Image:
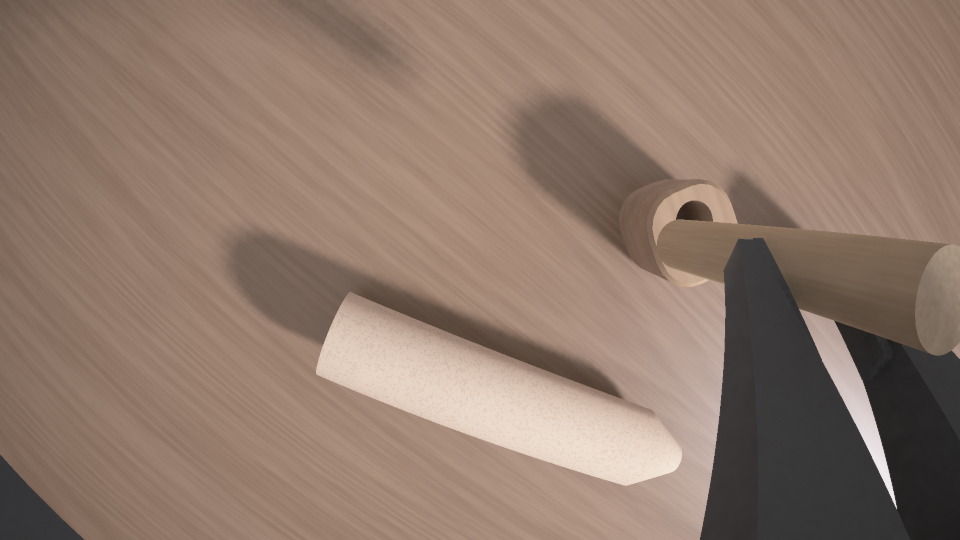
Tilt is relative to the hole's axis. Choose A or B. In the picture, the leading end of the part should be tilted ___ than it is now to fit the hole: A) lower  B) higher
B

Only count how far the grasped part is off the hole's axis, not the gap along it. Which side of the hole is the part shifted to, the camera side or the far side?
The camera side, 14.9 mm.

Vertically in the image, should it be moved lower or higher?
Higher

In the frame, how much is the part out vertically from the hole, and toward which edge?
7.0 mm, toward the bottom edge

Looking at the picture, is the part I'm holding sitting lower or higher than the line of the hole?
lower
